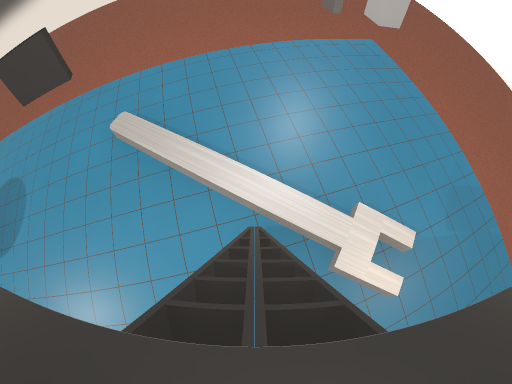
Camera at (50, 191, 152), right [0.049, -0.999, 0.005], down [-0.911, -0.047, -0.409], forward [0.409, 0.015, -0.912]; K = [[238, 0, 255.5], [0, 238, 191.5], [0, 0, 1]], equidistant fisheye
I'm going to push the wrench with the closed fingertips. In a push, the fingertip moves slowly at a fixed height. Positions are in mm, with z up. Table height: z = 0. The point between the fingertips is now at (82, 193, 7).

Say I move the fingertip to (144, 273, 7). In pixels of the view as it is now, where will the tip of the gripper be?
(155, 153)

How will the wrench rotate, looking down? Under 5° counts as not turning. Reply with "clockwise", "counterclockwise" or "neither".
neither
